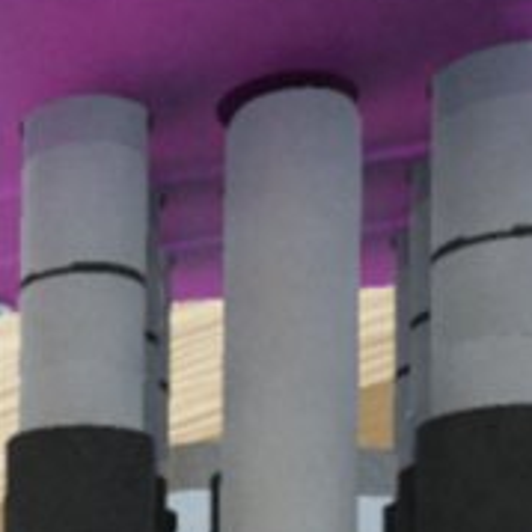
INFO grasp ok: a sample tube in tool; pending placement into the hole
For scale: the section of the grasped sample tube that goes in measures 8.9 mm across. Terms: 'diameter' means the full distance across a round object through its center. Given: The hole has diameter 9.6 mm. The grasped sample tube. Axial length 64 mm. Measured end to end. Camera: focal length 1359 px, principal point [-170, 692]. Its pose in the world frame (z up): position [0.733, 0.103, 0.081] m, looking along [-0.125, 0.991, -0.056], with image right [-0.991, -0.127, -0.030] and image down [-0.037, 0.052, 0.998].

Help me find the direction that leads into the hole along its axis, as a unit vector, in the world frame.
[0.00, 0.00, -1.00]
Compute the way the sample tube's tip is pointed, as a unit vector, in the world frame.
[0.00, 0.00, -1.00]
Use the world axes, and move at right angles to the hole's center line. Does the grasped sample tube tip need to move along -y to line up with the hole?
no
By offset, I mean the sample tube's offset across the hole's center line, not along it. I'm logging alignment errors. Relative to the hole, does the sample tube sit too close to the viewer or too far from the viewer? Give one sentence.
It sits too close to the viewer.
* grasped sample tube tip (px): [292, 117]
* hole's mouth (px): [285, 104]
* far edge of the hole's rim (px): [285, 135]
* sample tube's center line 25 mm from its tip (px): [288, 473]
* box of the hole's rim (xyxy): [215, 69, 358, 136]
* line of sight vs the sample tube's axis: 65°
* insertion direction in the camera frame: [0.03, -1.00, 0.06]
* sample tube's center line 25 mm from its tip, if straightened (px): [288, 473]
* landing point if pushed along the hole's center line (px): [292, 96]
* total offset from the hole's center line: 1.2 mm
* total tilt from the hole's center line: 0°
